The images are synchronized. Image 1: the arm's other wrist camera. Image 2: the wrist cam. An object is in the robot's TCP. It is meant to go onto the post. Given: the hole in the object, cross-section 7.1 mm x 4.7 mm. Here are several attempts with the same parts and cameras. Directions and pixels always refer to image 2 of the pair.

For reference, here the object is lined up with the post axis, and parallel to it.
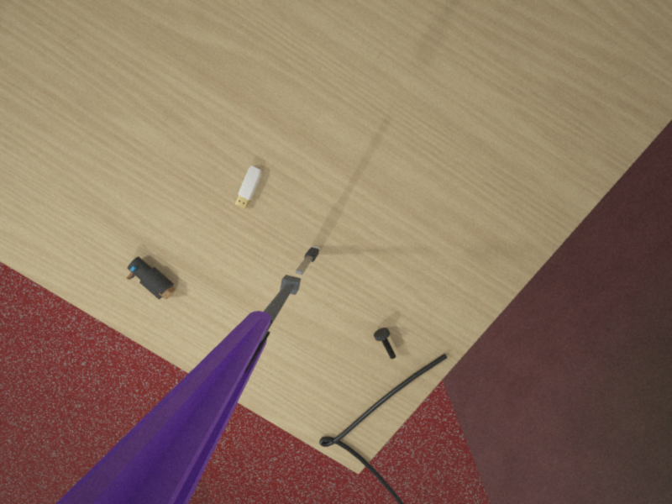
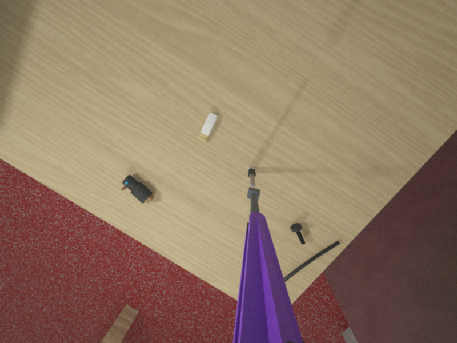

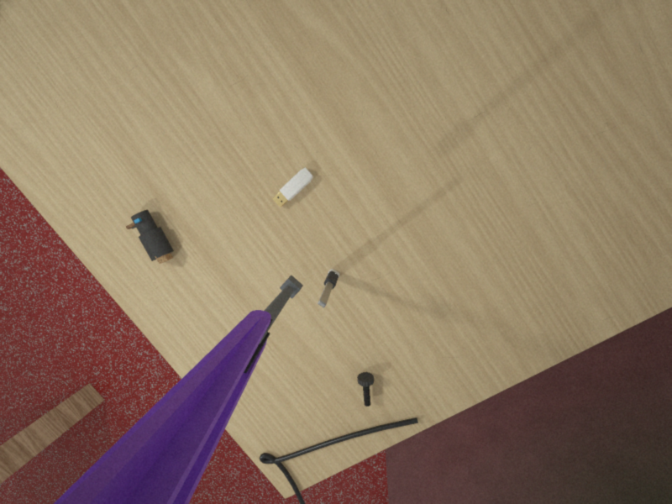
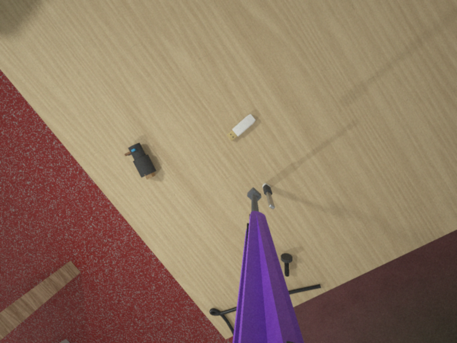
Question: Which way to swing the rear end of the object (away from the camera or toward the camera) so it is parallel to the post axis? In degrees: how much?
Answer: 0 degrees
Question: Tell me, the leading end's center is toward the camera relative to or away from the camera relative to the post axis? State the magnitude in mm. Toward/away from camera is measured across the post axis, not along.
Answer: 22.1 mm toward
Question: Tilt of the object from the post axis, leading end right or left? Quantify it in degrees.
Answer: 0 degrees

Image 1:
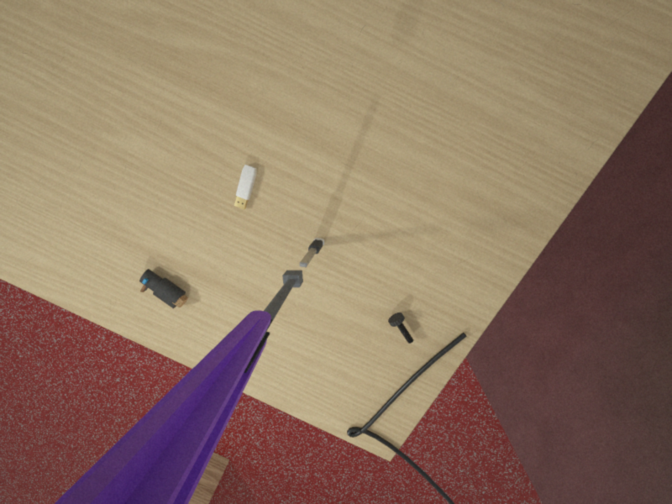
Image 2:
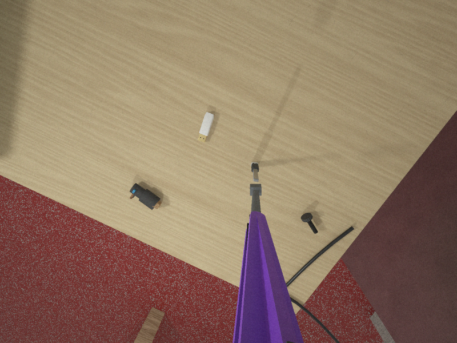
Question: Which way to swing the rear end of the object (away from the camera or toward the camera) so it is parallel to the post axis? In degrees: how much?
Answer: 2 degrees toward
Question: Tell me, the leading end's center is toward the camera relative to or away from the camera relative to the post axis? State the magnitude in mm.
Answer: 0.9 mm away
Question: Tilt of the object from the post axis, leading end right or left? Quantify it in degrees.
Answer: 1 degree right
